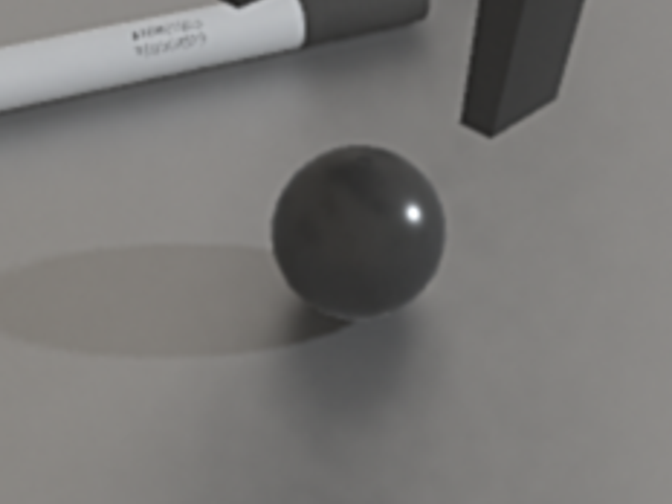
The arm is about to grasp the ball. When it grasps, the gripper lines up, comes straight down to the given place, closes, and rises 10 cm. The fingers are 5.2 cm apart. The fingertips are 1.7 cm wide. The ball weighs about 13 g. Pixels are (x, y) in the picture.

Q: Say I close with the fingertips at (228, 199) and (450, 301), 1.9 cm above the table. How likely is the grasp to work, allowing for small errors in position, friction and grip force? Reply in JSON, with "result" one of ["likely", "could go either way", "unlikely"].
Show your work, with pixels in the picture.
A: Way in: clear.
The fingers overlap it by 1.6 cm from their tips.
Width at the pads: 3.4 cm
Once gripped, the pads press on it about 10° from head-on.
Weight: about 13 g
Center of mass: (357, 232), 0.8 cm horizontally from the middle of where it's gripped
The pads can hold that.
Answer: {"result": "likely"}
